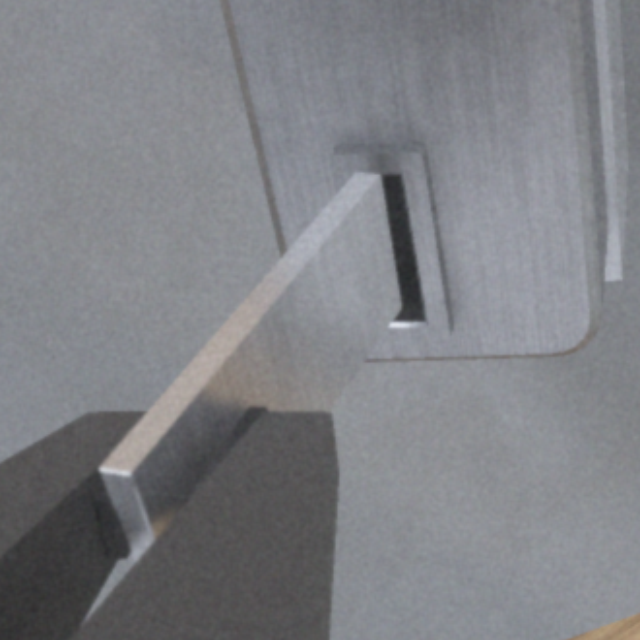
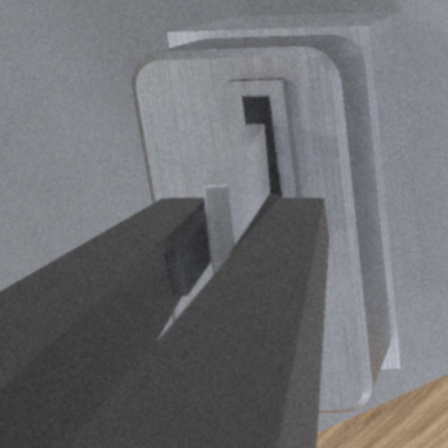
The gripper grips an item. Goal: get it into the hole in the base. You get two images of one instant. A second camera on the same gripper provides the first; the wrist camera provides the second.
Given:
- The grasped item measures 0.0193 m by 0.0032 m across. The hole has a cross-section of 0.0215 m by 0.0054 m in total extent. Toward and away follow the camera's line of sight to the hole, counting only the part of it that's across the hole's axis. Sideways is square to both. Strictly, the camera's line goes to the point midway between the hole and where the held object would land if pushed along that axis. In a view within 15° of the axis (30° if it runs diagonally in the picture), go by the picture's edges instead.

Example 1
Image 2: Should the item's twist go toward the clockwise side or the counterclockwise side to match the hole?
counterclockwise

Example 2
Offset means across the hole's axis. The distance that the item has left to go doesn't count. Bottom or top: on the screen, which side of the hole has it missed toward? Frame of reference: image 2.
bottom

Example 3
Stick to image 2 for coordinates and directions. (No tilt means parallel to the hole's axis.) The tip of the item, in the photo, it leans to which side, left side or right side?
left

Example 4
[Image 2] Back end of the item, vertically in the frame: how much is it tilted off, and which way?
3°, up
